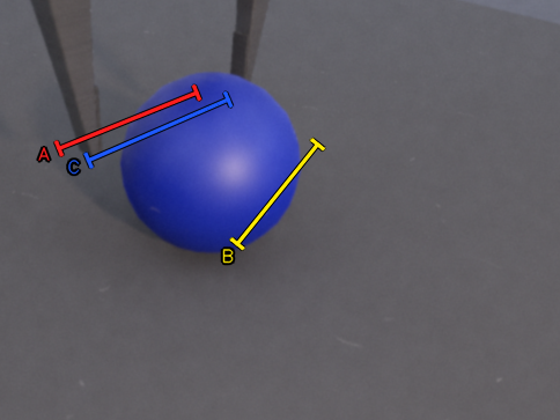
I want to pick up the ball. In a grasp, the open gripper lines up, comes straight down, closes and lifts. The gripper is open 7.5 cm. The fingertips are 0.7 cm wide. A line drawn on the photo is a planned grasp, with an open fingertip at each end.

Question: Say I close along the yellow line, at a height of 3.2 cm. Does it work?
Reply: No
